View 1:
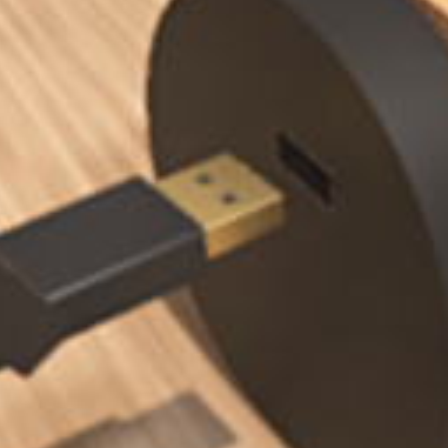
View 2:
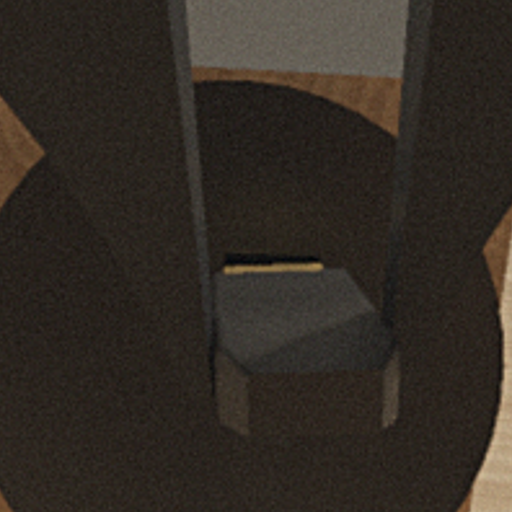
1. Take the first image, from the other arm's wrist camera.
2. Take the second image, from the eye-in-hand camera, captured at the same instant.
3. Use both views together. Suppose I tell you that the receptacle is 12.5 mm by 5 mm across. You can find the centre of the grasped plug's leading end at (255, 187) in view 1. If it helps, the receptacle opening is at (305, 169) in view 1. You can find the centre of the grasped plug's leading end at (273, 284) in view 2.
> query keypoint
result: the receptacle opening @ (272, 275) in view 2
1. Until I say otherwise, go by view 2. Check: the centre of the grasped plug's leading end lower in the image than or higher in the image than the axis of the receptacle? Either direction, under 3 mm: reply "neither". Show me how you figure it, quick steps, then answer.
Leading end at (273, 284), receptacle at (272, 275)
Gap along the axis ≈ 7.4 mm
Pushed straight in, it lands at (272, 274)
Its miss has a component of 0.1 px up in the image
Scale that way ≈ 8.16 px/mm
Offset = 0.1 / 8.16 = 0.0 mm
So: neither

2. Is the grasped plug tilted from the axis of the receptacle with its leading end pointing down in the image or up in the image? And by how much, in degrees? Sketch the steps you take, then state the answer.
Leading end at (273, 284)
50 mm back along its center line: (312, 395)
If it were straight, that would be at (282, 390)
The difference has a component of 5.3 px down in the image
At about 12.27 px/mm, that's 5.3 / 12.27 = 0.4 mm
Its rear end leans asin(0.4 / 50) = 0° that way
So: 0°

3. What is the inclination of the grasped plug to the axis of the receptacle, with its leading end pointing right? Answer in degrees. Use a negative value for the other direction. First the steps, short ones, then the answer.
Leading end at (273, 284)
50 mm back along its center line: (312, 395)
If it were straight, that would be at (282, 390)
The difference has a component of 30.3 px right
At about 12.24 px/mm, that's 30.3 / 12.24 = 2.5 mm
Its rear end leans asin(2.5 / 50) = 3° that way, so its leading end points left
So: -3

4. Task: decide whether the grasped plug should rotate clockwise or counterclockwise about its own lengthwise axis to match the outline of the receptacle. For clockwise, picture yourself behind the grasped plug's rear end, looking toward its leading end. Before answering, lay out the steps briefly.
Across its leading end, its midline runs from (224, 286) to (321, 283)
Matched to the receptacle, that would run from (224, 282) to (321, 286)
So it's rolled about 4° counterclockwise
So: Clockwise
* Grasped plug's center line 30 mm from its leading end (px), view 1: (45, 280)
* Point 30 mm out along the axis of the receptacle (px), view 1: (94, 250)
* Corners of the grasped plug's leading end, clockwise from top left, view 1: (227, 151), (283, 194), (284, 225), (228, 181)
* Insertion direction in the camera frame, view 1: [0.83, -0.34, 0.43]
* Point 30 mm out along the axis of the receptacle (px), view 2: (276, 322)
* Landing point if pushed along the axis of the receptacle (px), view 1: (305, 168)

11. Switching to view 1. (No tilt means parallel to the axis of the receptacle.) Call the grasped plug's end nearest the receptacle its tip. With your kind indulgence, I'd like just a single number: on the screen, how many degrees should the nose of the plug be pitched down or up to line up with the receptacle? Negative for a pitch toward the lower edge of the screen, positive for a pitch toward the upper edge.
-2°
